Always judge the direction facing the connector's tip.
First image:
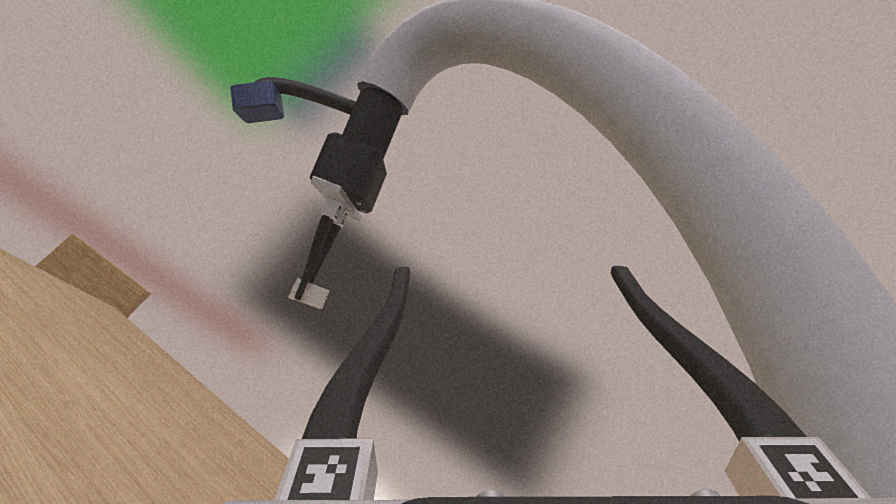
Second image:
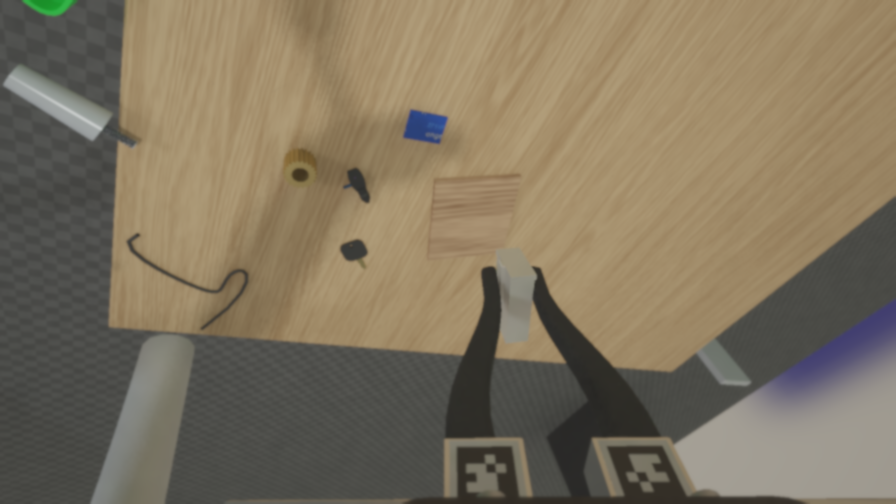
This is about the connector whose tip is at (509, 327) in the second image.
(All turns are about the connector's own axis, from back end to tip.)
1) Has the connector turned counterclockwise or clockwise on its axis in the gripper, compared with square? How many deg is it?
clockwise, 9°

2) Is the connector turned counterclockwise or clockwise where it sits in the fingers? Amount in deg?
clockwise, 9°

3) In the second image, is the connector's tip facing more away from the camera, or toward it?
away
